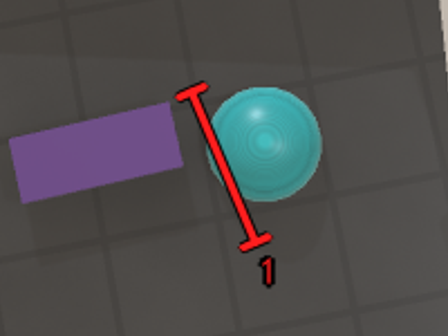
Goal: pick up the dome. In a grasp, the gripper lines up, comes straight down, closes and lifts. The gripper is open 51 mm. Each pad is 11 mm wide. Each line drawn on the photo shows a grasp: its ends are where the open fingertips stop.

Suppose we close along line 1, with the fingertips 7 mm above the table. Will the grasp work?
No.
